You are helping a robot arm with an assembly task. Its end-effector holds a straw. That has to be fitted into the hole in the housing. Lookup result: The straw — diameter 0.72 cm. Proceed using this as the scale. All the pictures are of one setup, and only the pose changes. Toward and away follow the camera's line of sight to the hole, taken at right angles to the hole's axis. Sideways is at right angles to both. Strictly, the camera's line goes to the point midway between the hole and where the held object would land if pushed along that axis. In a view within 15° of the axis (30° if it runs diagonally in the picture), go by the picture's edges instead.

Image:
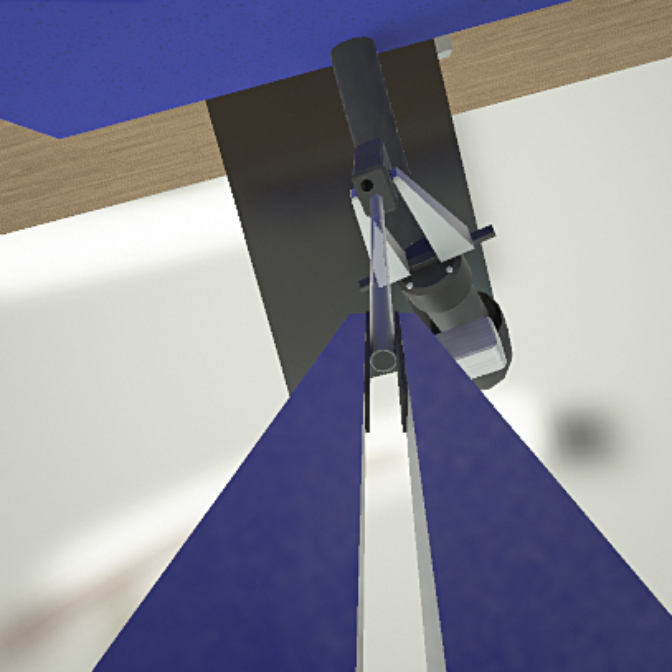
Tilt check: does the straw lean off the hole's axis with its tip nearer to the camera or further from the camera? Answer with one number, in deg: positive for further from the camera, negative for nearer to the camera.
5
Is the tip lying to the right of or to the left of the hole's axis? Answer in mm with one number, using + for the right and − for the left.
6
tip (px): (376, 200)
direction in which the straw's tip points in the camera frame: [0.01, -0.44, 0.90]

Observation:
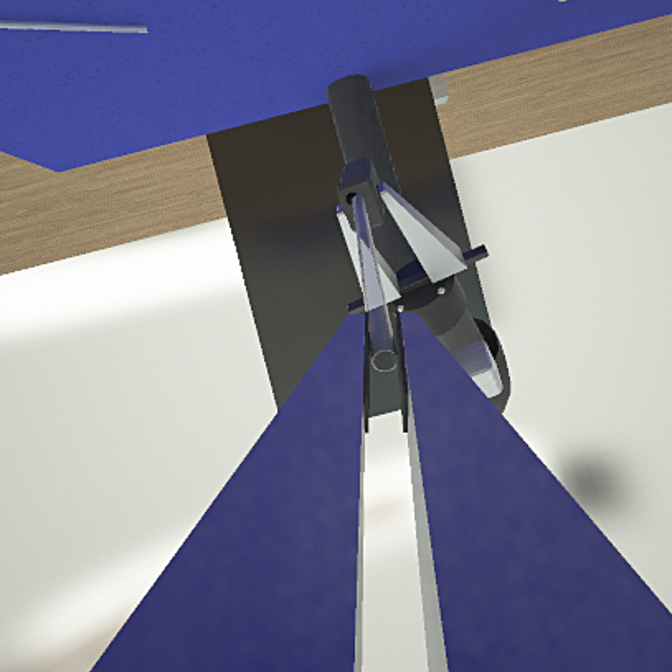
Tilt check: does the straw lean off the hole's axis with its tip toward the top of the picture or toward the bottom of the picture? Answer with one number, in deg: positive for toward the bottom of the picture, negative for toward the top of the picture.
0
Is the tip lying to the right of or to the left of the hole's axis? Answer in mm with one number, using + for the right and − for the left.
4
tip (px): (358, 201)
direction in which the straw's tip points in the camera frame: [-0.06, -0.44, 0.90]

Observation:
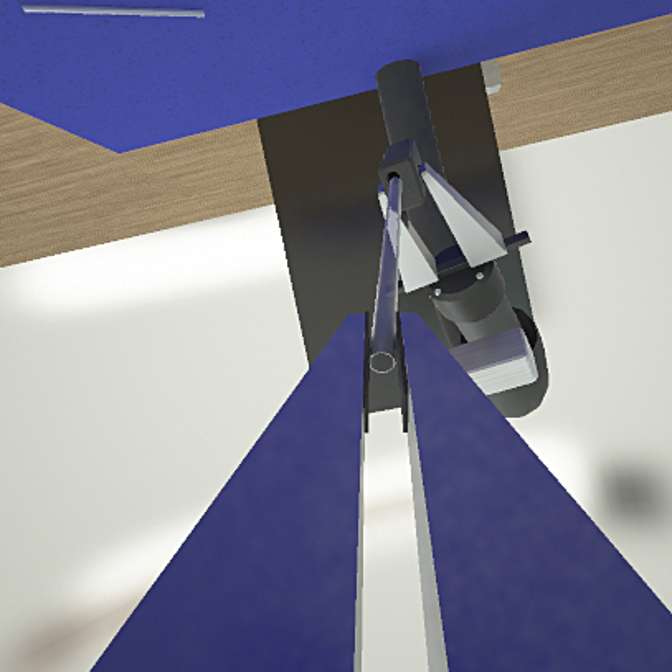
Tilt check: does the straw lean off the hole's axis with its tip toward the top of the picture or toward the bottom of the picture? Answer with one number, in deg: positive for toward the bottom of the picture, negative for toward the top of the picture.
-3
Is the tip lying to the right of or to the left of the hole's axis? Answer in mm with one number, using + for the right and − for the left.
2
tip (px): (395, 183)
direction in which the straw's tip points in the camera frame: [0.08, -0.50, 0.86]

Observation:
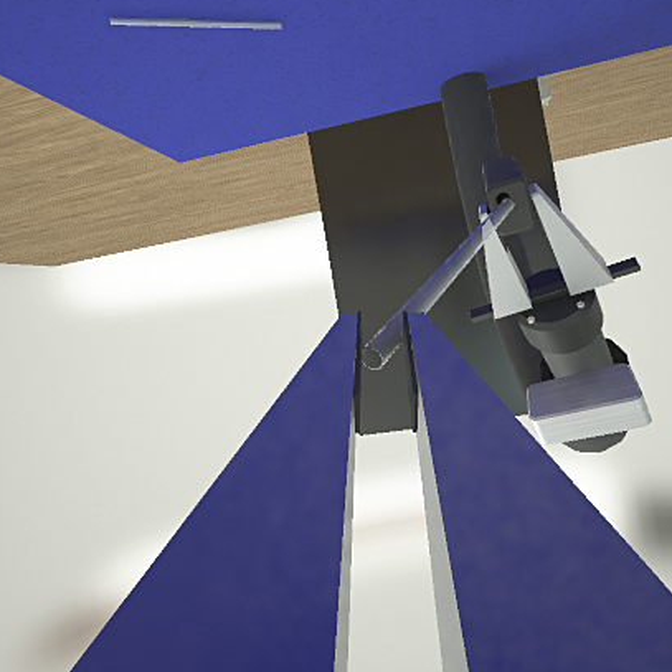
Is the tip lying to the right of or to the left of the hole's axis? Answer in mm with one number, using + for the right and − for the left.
1
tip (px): (507, 204)
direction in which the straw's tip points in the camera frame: [0.47, -0.40, 0.79]

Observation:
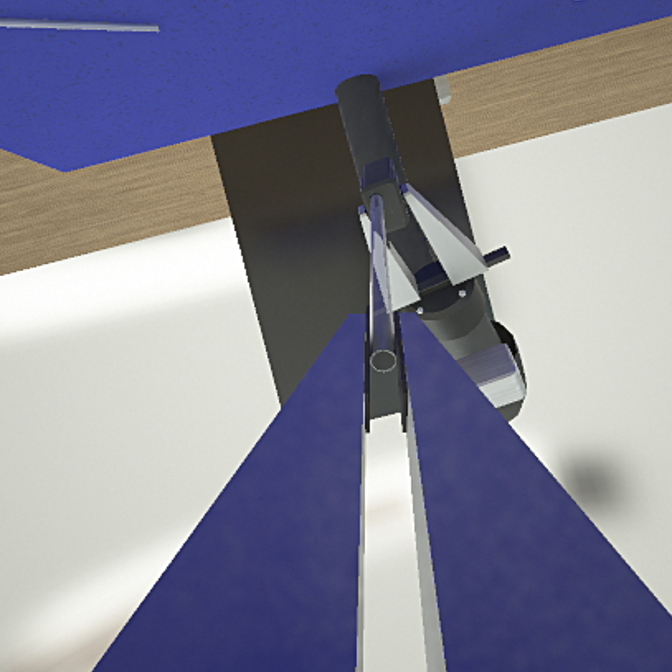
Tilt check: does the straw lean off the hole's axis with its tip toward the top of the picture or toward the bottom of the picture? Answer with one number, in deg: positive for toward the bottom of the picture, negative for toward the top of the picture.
0
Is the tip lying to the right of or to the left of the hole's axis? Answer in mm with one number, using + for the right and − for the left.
0
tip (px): (376, 200)
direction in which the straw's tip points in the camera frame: [0.01, -0.44, 0.90]

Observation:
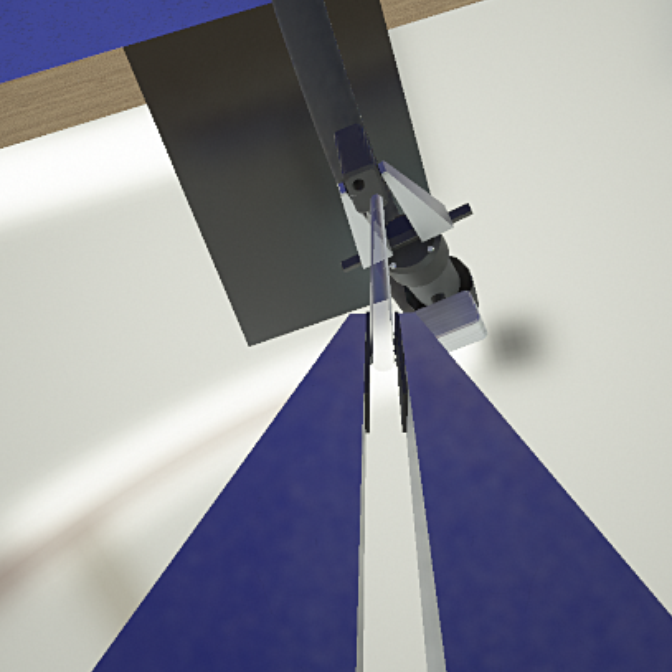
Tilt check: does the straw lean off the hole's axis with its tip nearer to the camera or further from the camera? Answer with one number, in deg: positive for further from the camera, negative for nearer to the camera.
16
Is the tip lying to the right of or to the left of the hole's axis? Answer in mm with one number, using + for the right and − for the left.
8
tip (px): (376, 200)
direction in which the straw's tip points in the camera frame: [0.01, -0.44, 0.90]

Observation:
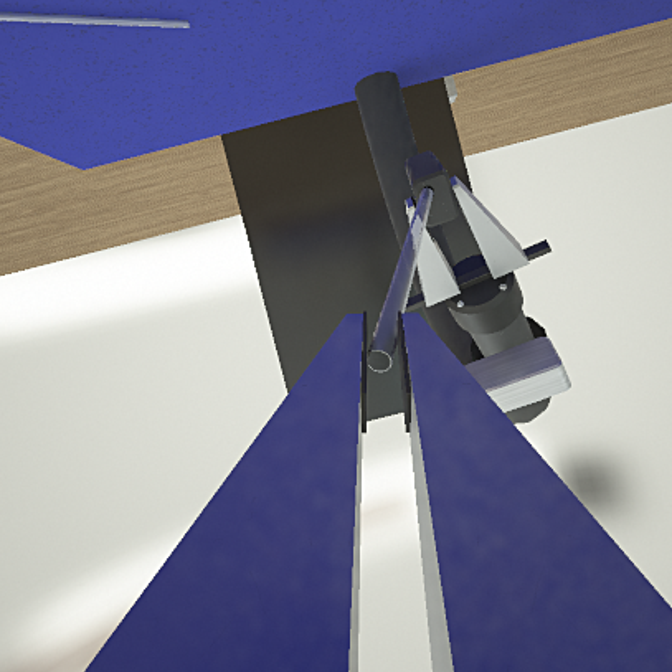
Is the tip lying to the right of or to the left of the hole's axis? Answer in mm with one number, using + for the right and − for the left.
-1
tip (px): (426, 193)
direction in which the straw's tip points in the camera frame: [0.19, -0.46, 0.87]

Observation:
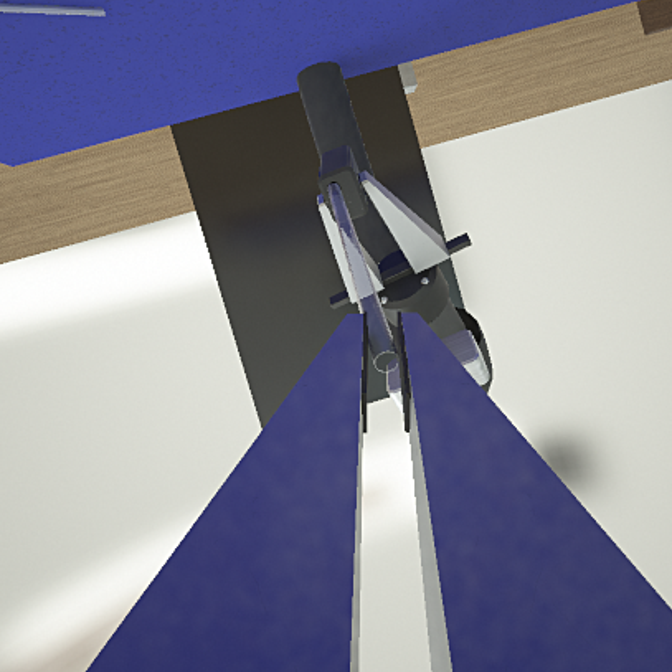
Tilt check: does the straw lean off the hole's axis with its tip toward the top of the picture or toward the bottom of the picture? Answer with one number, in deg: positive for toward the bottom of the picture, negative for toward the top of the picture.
-2
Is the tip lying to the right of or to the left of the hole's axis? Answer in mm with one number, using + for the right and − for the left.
0
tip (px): (333, 188)
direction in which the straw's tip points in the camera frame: [-0.15, -0.48, 0.86]
